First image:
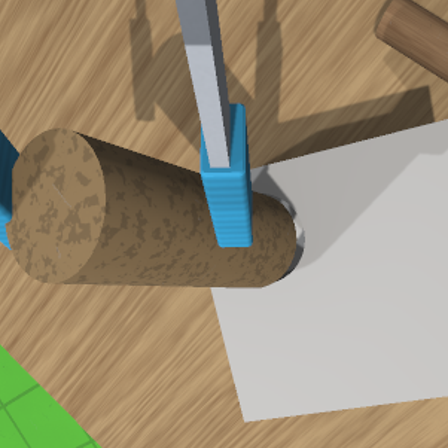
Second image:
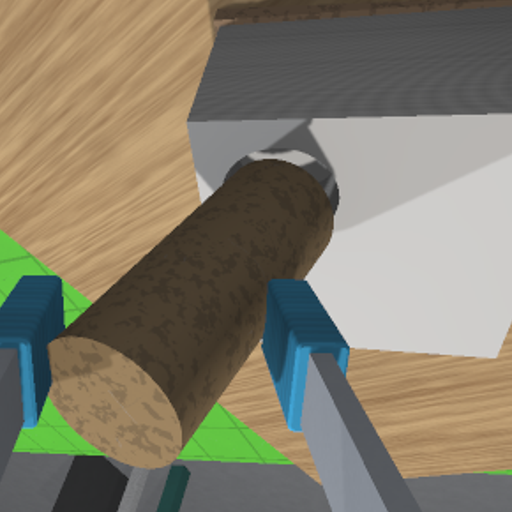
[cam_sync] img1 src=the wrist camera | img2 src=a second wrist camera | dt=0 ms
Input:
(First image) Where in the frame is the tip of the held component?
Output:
(255, 241)

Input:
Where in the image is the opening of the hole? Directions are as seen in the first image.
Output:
(259, 239)

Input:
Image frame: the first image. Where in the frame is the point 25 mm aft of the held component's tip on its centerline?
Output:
(206, 233)

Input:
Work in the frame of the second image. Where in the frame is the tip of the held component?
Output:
(276, 216)

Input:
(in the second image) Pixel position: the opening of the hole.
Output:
(279, 197)

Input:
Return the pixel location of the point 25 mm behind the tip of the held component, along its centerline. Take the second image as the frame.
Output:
(231, 266)

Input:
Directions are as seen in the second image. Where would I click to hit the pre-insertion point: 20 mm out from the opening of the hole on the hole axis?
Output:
(268, 254)

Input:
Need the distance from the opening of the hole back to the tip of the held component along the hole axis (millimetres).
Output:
6.8

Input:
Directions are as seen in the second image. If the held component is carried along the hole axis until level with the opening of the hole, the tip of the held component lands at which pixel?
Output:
(279, 197)

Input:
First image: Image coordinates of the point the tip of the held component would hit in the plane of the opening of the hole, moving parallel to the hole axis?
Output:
(260, 239)

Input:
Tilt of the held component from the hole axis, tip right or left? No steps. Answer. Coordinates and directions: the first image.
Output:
right

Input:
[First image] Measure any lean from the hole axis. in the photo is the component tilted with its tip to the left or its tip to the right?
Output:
right

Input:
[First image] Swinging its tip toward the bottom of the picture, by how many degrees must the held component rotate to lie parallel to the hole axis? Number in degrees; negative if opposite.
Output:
-10

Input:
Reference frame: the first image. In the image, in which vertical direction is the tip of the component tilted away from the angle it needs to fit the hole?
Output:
Down
